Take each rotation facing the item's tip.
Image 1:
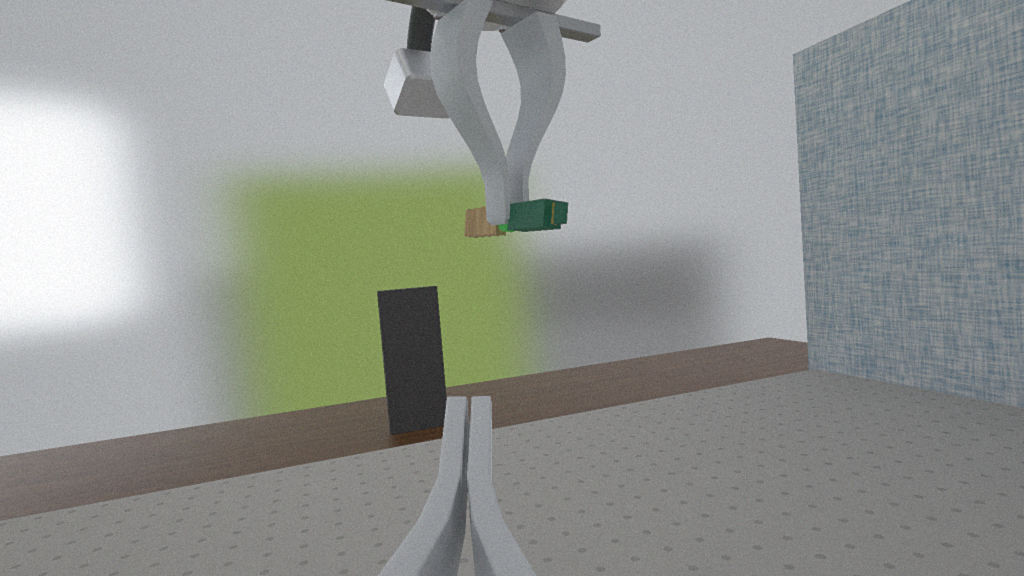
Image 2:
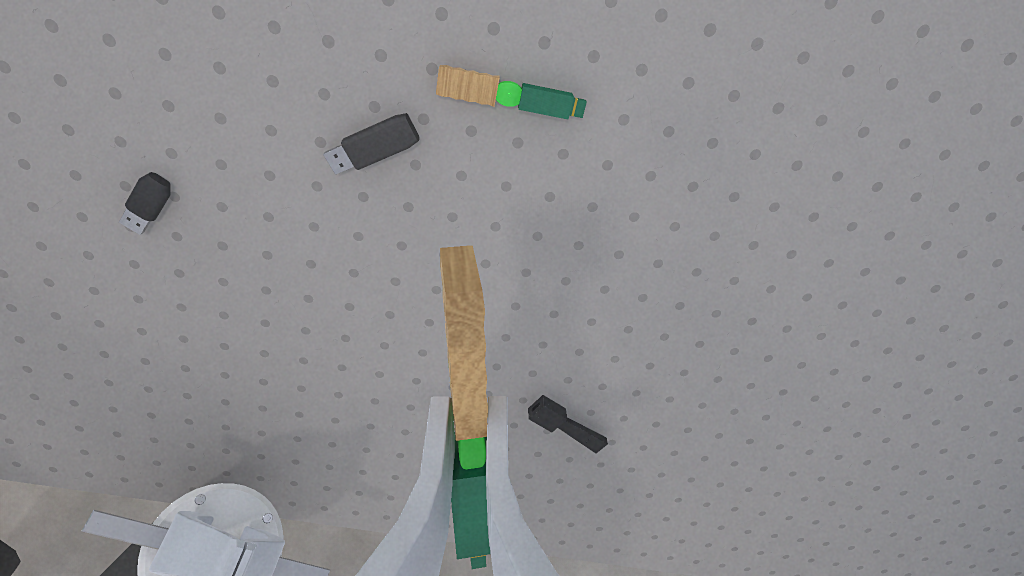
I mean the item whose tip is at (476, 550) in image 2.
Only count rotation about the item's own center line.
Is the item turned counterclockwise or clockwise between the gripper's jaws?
clockwise
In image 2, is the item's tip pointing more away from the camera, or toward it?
away
